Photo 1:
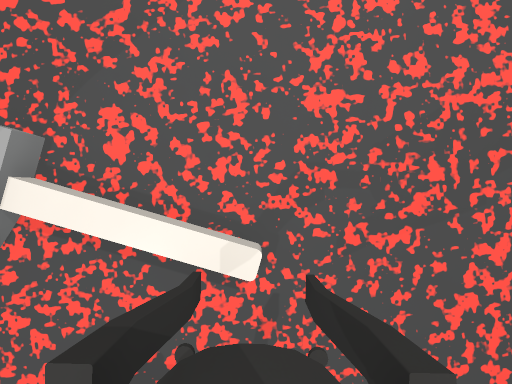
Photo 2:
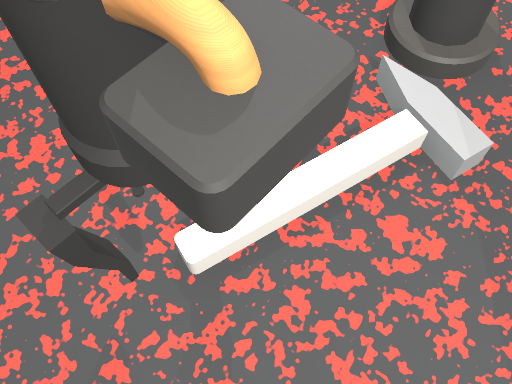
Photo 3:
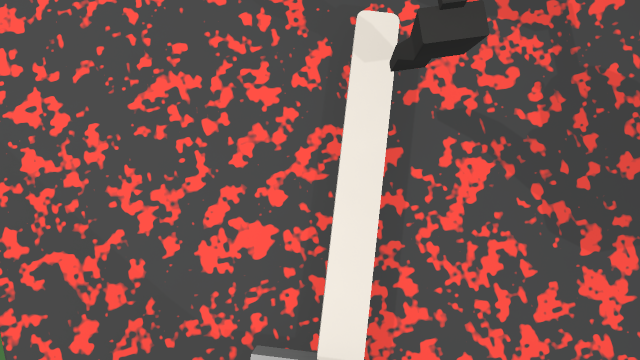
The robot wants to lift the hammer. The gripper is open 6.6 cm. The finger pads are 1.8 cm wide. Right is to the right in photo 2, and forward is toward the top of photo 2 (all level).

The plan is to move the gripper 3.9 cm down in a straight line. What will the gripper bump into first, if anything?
The hammer
